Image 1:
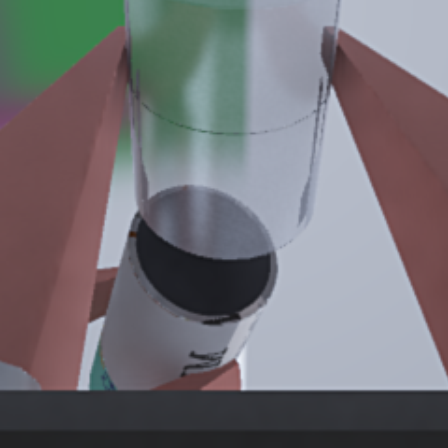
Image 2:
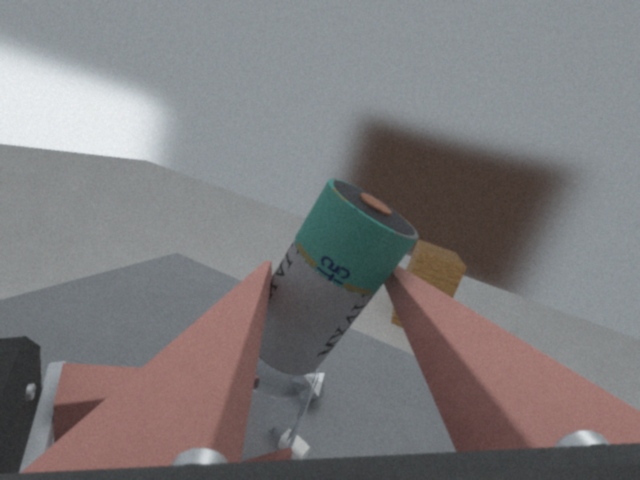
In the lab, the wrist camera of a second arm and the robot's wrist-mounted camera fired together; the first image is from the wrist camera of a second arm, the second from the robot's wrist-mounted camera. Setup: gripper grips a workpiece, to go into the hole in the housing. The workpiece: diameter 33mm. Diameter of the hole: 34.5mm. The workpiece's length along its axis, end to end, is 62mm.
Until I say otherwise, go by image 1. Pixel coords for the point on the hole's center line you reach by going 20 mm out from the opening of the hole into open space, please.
(221, 254)

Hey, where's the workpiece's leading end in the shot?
(204, 246)

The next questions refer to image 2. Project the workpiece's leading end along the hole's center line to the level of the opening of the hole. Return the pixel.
(275, 369)

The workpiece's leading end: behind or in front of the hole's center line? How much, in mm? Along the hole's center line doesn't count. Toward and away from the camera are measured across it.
in front, 5 mm

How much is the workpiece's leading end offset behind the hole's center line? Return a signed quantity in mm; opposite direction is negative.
-5

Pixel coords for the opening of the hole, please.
(276, 361)

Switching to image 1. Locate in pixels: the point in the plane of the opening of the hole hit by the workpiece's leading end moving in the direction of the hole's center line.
(205, 192)

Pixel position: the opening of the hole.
(224, 185)

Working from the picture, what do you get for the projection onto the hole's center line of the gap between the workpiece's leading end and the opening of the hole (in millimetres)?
15 mm

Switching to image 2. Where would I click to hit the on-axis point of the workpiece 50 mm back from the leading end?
(355, 234)

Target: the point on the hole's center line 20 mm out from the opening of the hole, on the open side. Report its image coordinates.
(289, 320)

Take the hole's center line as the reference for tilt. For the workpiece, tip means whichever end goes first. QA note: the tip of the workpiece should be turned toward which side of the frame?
Right

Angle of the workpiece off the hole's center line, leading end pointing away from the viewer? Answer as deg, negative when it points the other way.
6.9

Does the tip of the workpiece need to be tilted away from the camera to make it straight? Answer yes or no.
no

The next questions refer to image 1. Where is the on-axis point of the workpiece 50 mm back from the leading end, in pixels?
(158, 363)

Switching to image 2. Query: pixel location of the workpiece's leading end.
(285, 337)

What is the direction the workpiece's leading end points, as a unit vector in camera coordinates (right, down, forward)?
[-0.49, 0.79, 0.37]
